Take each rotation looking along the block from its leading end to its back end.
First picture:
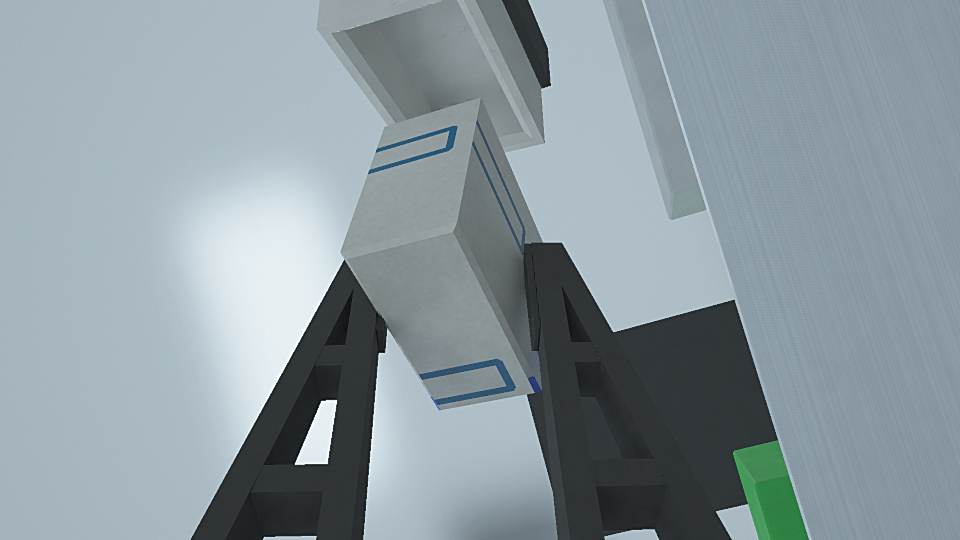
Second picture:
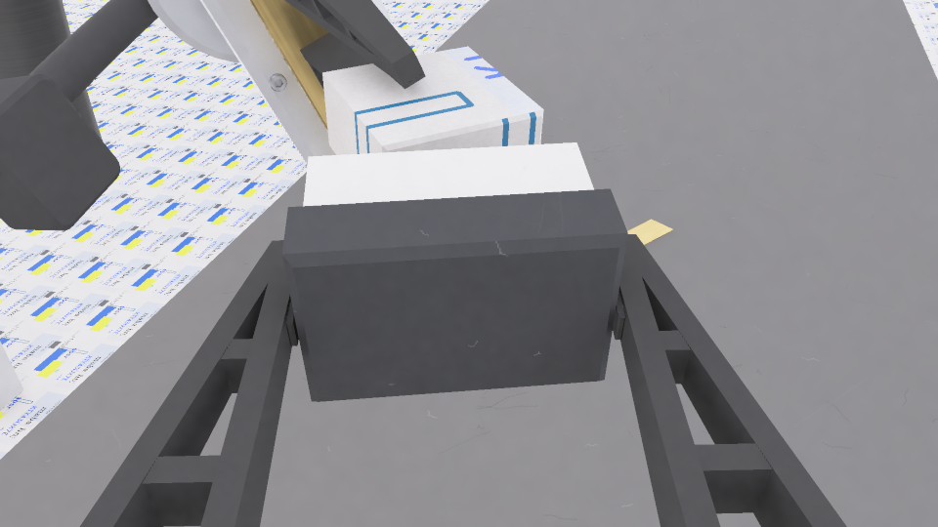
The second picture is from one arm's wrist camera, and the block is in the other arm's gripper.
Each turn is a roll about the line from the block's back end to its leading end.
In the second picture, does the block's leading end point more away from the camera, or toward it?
Toward
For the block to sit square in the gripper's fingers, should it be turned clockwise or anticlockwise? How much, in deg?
Anticlockwise, 22°
